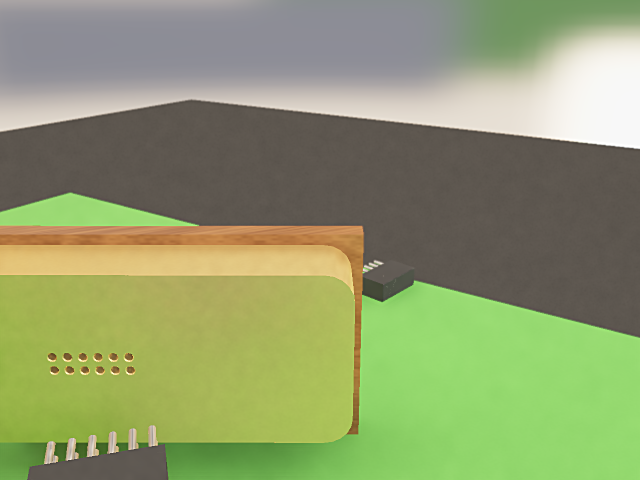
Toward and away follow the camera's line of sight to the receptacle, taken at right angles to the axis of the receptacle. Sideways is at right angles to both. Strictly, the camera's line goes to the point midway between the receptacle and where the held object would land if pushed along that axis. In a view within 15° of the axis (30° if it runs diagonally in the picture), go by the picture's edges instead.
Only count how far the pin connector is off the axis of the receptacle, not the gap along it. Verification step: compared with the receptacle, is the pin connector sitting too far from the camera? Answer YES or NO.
NO

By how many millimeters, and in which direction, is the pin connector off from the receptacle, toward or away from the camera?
8 mm toward the camera

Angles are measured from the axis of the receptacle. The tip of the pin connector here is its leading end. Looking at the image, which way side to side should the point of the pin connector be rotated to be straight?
Right

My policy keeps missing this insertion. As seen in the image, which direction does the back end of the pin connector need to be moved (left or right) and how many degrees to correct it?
Left, 16 degrees

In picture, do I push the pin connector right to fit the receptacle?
No

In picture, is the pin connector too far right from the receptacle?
Yes
